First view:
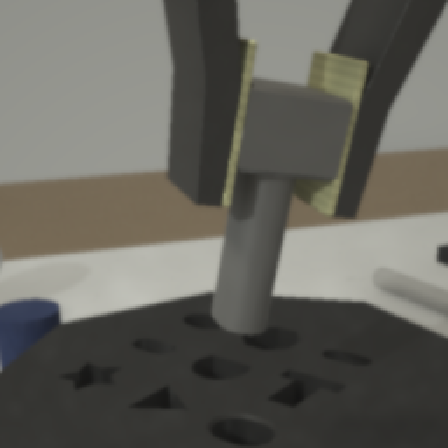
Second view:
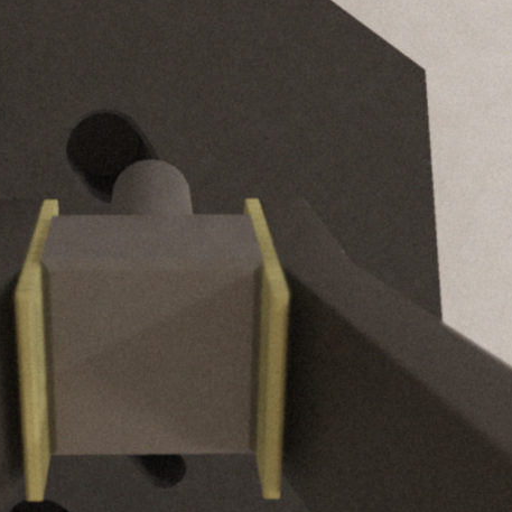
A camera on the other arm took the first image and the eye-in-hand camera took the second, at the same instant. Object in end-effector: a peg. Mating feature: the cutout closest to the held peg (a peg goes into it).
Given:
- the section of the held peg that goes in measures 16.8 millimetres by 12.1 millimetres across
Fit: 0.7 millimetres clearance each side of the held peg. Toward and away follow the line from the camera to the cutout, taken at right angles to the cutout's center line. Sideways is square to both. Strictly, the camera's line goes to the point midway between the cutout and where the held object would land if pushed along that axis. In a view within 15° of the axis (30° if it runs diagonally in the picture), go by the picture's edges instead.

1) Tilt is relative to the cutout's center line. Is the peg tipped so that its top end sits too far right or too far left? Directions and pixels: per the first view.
right
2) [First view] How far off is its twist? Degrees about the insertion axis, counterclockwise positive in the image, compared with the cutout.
-33
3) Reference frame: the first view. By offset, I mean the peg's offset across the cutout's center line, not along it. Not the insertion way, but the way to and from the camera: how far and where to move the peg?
3 mm farther from the camera
